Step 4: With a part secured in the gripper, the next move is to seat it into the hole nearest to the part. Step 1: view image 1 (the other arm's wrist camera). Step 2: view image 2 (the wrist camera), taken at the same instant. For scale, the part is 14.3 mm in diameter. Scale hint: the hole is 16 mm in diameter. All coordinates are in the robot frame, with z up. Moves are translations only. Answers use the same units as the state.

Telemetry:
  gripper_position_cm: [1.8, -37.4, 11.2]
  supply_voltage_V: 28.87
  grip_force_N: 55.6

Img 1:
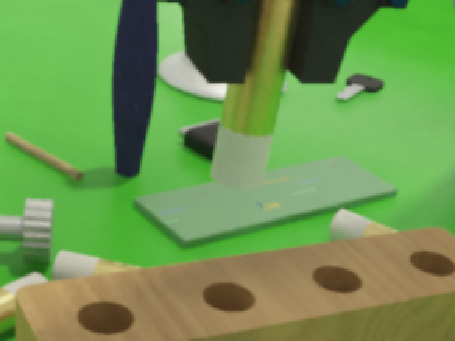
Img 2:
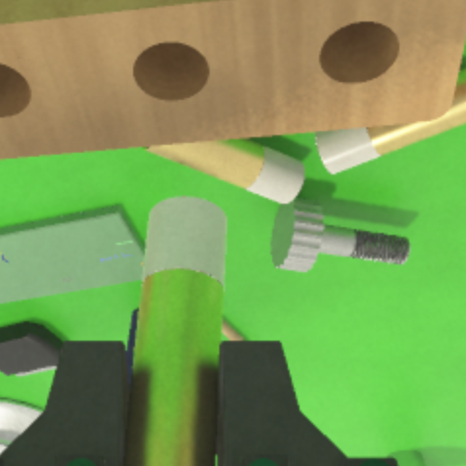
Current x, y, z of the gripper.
[1.8, -37.4, 11.2]

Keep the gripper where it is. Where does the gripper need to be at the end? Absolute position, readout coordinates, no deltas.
[1.8, -37.4, 11.2]

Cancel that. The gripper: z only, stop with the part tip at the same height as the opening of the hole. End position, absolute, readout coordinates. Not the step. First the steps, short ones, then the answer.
Now at [1.8, -37.4, 11.2]
Move by [0.0, 0.0, -3.9]
x: 1.8 + 0.0 = 1.8
y: -37.4 + 0.0 = -37.4
z: 11.2 - 3.9 = 7.3
So: [1.8, -37.4, 7.3]
